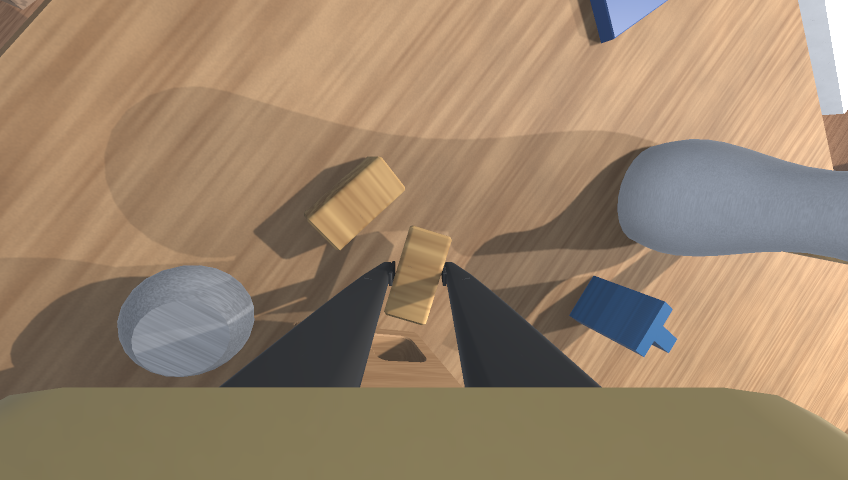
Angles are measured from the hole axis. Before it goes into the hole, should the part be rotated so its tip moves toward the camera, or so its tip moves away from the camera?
It should be rotated so its tip moves away from the camera.
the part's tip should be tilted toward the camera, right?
no
